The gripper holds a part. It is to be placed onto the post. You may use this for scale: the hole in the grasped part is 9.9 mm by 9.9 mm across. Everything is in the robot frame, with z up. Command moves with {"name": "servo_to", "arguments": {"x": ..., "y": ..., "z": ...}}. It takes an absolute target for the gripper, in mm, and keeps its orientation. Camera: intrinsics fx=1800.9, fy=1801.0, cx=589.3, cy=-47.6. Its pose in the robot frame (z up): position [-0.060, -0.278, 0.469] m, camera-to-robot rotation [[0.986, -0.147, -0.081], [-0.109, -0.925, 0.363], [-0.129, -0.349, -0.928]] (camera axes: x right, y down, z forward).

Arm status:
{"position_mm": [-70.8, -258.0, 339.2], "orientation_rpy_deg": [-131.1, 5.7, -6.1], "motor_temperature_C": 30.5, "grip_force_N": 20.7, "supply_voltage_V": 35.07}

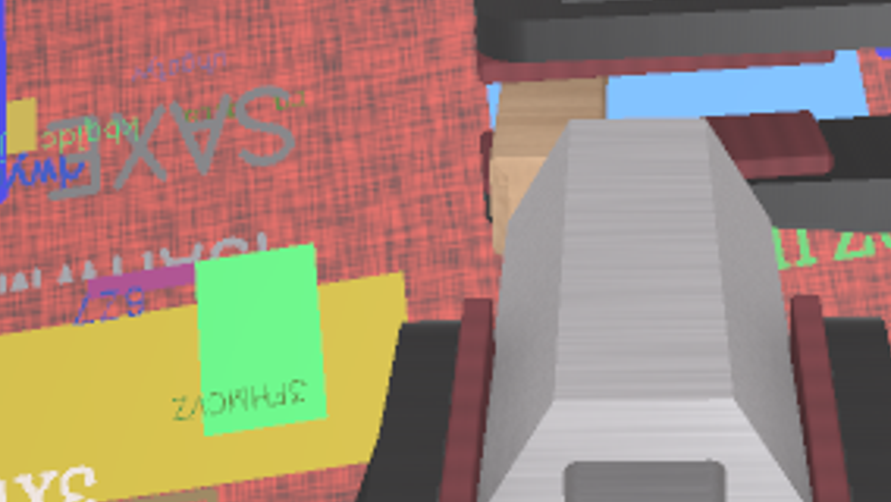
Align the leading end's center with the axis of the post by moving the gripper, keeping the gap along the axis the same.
{"name": "servo_to", "arguments": {"x": -78.7, "y": -258.2, "z": 339.0}}

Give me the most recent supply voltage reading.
35.07 V
